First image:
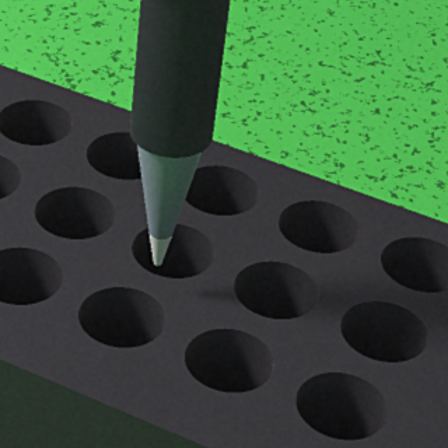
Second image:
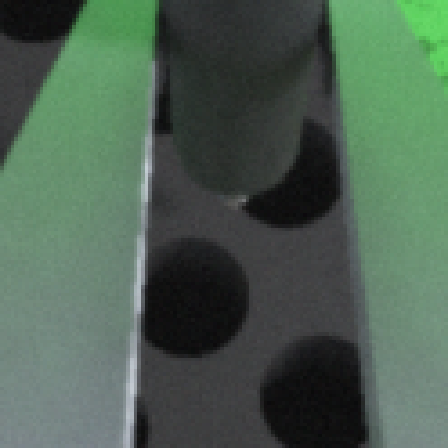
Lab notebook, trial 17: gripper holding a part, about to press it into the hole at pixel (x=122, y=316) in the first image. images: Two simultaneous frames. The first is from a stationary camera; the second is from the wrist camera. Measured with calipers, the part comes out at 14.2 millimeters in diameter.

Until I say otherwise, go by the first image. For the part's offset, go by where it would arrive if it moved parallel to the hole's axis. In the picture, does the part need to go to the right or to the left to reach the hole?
It needs to go to the left.

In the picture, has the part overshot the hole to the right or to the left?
It has overshot to the right.

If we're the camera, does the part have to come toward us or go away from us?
toward us

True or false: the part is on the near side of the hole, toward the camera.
False

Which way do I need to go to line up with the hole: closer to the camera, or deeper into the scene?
Closer to the camera.
